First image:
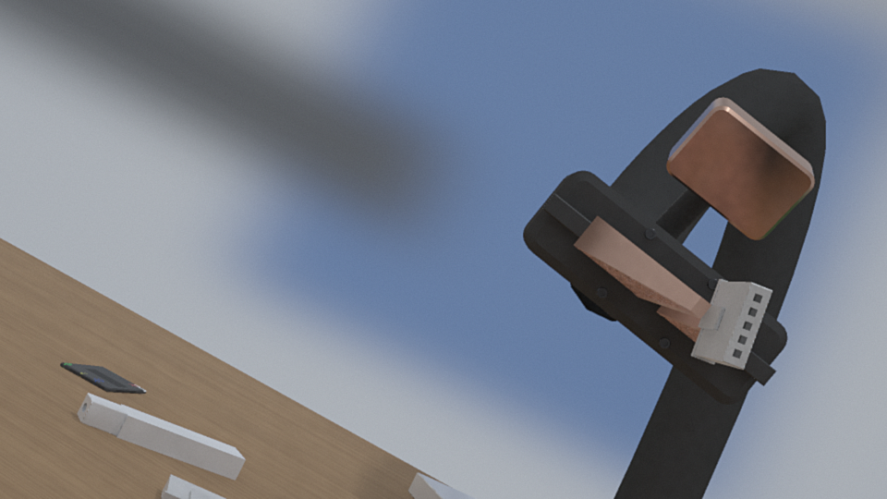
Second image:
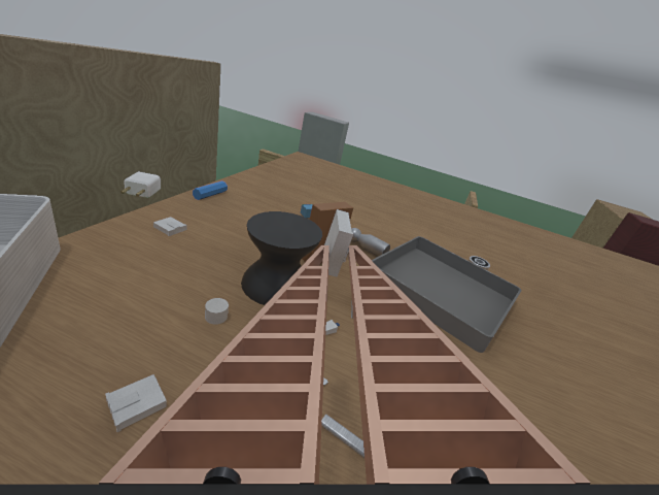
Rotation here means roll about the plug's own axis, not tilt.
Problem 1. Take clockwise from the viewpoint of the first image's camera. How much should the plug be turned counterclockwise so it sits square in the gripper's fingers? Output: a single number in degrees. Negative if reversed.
-18
